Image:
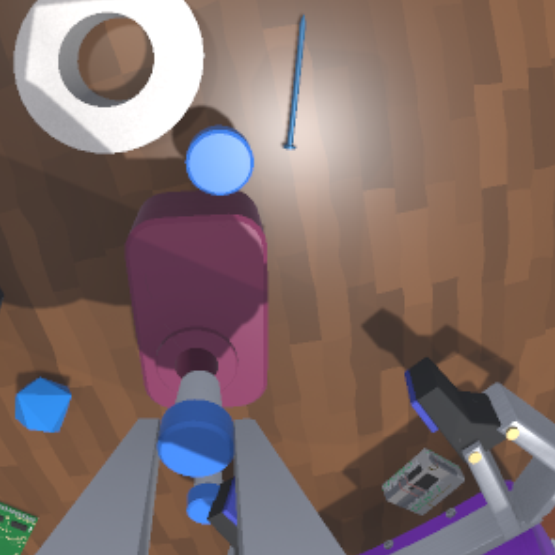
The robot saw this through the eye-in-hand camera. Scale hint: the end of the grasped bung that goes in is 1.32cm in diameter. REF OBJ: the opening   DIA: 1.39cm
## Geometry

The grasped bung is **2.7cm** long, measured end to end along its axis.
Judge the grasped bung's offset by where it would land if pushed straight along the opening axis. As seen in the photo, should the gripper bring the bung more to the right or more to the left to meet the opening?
It should bring it more to the left.
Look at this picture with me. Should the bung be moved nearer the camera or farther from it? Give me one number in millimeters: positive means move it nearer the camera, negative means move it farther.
-5.4 mm
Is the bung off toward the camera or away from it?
toward
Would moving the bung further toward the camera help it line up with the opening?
No
